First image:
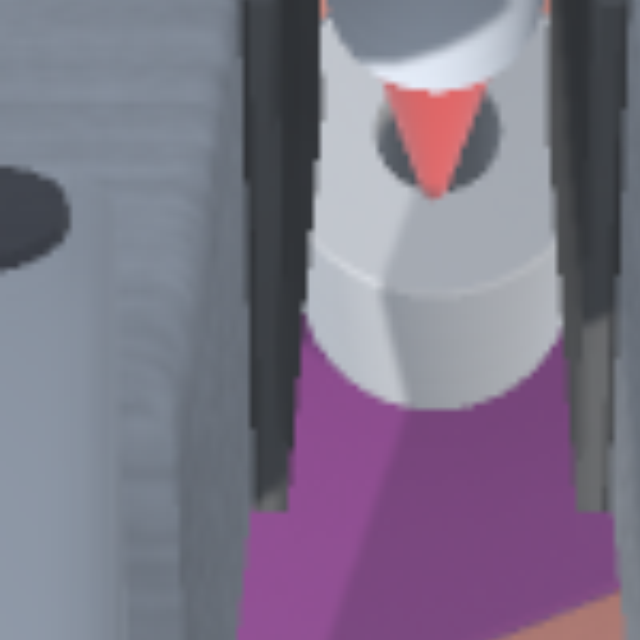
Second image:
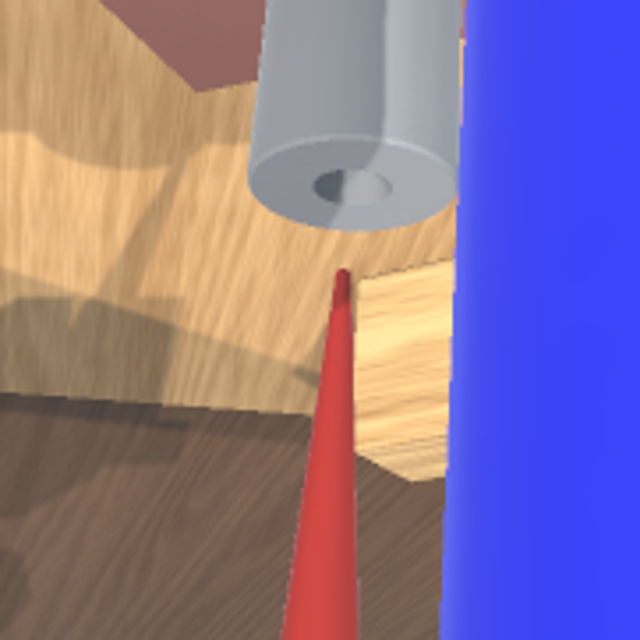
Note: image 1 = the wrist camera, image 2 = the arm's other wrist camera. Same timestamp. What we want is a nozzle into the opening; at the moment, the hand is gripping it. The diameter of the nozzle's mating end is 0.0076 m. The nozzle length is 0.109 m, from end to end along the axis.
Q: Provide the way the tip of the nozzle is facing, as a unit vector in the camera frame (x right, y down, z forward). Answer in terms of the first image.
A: [-0.02, 0.35, 0.94]
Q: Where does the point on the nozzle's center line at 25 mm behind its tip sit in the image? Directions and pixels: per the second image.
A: x=323, y=587
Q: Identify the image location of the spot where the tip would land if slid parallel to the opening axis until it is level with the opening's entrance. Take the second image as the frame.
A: x=351, y=158
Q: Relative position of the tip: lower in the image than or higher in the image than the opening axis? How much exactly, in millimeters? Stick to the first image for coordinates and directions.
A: lower, 6.6 mm
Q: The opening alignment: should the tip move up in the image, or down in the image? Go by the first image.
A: up
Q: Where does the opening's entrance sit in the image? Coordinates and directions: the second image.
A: x=352, y=187
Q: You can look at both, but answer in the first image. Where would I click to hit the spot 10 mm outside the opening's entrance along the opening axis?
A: x=438, y=86
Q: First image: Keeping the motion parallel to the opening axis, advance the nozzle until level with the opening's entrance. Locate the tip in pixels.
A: x=433, y=230
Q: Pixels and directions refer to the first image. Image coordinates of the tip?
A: x=434, y=187
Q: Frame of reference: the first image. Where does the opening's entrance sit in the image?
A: x=437, y=130
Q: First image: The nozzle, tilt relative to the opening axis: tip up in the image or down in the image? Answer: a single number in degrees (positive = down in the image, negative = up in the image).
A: 0
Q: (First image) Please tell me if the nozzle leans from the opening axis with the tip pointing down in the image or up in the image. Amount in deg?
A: 0°
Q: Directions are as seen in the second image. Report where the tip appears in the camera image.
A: x=343, y=272
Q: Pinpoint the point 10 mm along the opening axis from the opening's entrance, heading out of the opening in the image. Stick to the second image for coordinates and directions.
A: x=346, y=288
